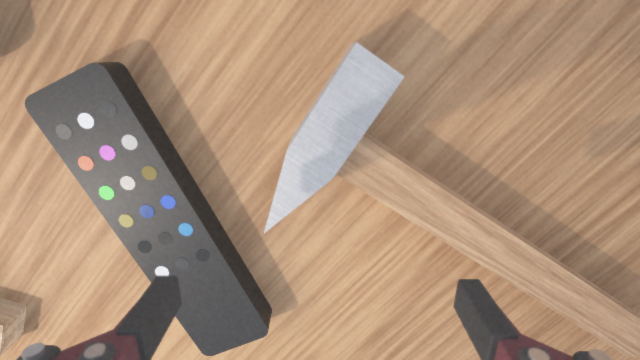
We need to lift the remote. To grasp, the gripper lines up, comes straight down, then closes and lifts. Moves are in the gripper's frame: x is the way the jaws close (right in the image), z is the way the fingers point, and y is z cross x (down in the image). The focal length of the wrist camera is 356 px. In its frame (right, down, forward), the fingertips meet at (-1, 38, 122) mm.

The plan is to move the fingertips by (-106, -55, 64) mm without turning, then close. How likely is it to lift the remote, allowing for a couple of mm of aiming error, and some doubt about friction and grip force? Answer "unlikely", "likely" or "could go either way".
likely
